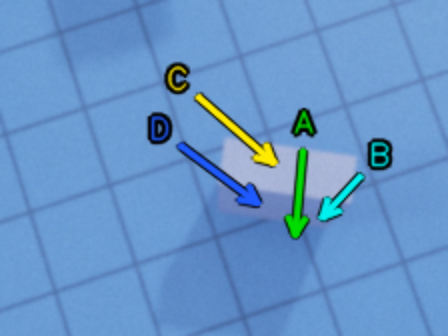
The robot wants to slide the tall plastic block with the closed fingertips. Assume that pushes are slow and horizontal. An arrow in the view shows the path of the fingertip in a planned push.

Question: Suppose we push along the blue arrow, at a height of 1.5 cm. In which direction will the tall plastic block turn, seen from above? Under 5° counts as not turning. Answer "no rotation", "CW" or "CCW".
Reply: CCW
